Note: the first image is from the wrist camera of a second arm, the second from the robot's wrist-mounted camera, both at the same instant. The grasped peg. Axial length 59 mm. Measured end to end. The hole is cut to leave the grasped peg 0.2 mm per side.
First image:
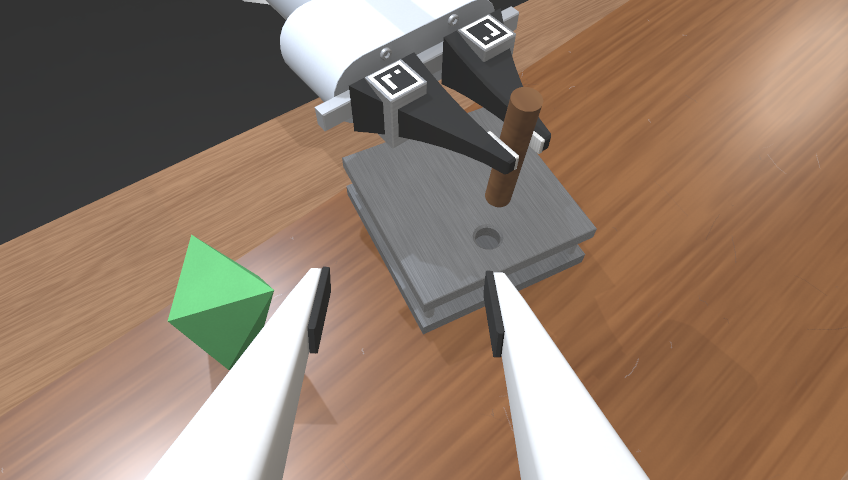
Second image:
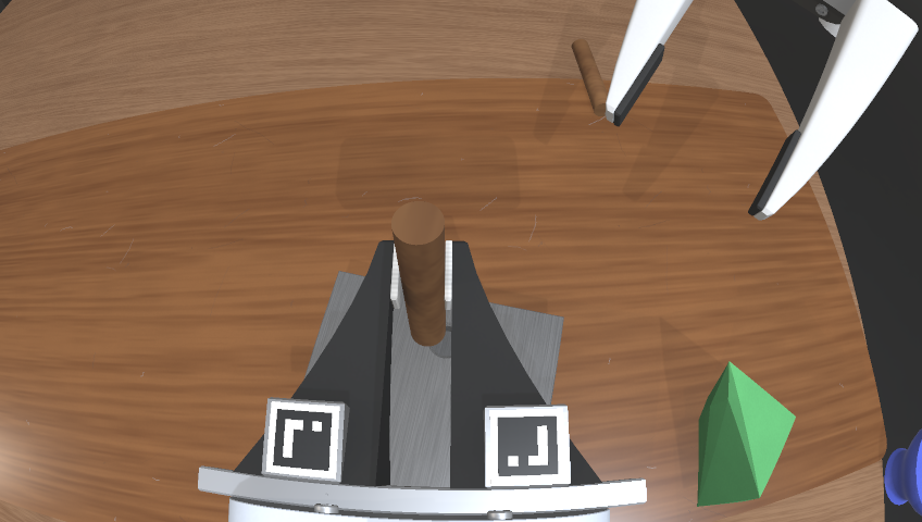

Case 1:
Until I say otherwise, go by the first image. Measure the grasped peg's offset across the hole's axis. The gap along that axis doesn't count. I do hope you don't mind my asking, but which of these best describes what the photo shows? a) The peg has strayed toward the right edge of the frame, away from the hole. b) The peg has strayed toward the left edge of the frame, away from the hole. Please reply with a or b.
a
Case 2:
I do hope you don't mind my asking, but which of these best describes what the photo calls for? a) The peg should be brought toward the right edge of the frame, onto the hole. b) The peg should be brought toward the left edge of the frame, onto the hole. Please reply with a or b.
b
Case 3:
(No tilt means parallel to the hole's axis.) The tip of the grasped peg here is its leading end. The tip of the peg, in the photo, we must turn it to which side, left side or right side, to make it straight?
right
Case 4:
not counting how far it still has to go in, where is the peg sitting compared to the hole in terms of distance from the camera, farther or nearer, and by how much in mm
farther, 6 mm
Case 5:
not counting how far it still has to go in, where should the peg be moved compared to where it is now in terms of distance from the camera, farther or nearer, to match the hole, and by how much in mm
nearer, 6 mm
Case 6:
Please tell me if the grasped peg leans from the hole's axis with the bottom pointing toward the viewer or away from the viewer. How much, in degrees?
3.0° away
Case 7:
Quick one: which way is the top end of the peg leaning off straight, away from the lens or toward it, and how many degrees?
Toward the lens, 3.0°
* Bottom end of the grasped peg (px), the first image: (498, 196)
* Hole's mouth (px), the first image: (487, 236)
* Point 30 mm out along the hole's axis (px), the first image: (495, 196)
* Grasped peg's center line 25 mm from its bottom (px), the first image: (508, 160)
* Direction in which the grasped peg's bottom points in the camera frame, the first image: [-0.06, 0.49, 0.87]
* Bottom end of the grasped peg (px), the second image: (428, 329)
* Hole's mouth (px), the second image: (446, 340)
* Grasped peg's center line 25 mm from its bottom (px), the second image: (424, 295)
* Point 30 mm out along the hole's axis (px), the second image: (445, 311)
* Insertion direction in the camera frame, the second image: [-0.02, 0.44, 0.90]
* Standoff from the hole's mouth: 22 mm
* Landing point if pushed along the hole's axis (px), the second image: (430, 348)
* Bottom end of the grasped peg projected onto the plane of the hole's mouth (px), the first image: (492, 225)
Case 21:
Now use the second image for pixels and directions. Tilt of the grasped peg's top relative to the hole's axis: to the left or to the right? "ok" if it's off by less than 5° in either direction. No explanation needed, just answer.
ok
